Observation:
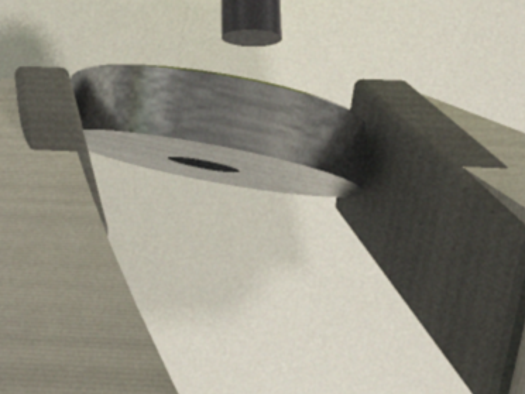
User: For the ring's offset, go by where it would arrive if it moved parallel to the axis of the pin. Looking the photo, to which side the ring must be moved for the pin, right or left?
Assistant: Right
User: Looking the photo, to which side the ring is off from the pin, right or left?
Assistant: Left
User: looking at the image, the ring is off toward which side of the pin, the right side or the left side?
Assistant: the left side
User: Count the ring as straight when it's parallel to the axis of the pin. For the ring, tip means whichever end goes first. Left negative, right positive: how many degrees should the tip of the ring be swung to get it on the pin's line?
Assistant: -7°
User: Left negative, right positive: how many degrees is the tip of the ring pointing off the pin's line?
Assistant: 7°
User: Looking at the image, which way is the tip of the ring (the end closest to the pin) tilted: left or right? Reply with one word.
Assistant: right
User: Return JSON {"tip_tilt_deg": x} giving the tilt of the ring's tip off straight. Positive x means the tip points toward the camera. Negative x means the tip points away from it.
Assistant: {"tip_tilt_deg": 2}
